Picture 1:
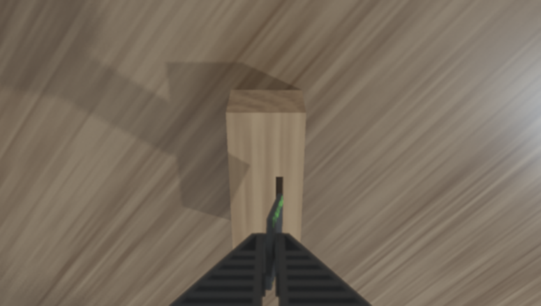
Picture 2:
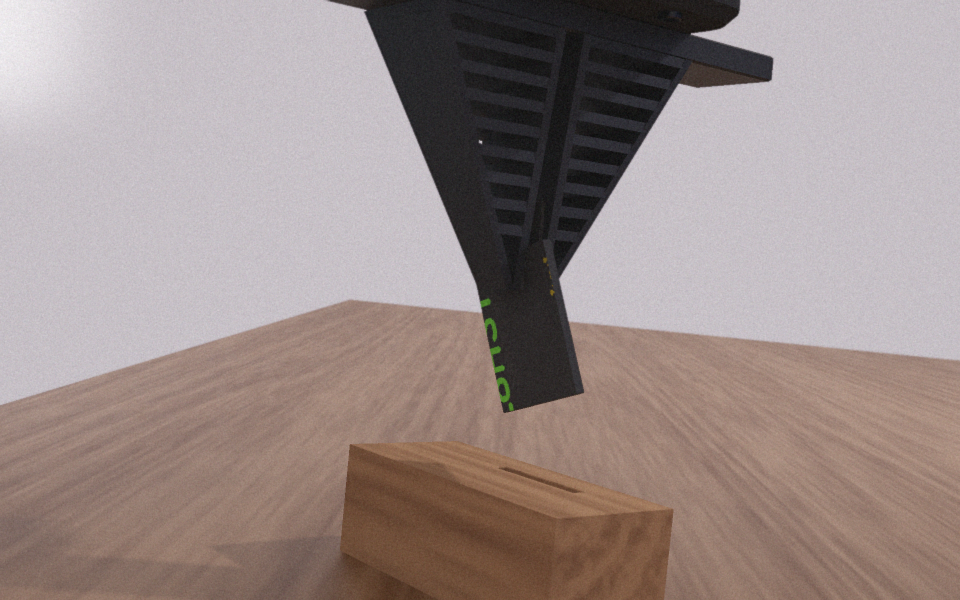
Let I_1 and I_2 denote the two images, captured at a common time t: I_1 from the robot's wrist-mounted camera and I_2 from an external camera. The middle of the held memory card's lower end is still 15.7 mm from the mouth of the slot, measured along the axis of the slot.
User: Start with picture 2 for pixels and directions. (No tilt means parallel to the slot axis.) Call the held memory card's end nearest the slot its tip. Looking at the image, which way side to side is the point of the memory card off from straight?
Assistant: Right

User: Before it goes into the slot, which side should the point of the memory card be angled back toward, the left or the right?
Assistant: It should be angled back toward the left.

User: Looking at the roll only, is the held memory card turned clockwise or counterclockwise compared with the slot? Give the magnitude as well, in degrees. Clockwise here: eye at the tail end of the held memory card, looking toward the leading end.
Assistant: 0°

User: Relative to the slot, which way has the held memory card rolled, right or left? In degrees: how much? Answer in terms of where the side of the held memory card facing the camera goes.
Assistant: 0°

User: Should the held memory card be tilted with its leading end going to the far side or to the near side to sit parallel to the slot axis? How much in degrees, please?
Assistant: 9° to the far side

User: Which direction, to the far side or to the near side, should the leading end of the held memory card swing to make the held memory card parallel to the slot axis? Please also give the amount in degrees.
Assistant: 9° to the far side

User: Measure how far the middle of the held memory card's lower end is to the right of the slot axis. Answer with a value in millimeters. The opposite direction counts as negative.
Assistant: -0.6

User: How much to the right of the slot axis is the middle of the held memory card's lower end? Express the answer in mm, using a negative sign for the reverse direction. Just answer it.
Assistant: -0.6
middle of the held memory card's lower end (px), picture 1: (279, 223)
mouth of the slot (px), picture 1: (279, 202)
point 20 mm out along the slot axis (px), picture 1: (280, 232)
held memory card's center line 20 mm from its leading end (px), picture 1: (273, 241)
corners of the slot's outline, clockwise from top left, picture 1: (275, 176), (283, 176), (282, 225), (275, 225)
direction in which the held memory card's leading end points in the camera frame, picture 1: [0.13, -0.17, 0.98]
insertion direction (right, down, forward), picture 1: [0.00, -0.48, 0.88]
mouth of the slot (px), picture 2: (537, 479)
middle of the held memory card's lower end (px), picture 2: (542, 403)
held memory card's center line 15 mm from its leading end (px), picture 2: (527, 333)
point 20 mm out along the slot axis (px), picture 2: (547, 383)
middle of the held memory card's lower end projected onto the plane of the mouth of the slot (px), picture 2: (535, 478)
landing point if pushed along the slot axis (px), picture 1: (279, 200)

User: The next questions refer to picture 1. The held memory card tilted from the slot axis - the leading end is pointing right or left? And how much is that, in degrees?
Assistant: 7° right

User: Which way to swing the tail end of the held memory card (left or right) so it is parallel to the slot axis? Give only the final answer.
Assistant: right
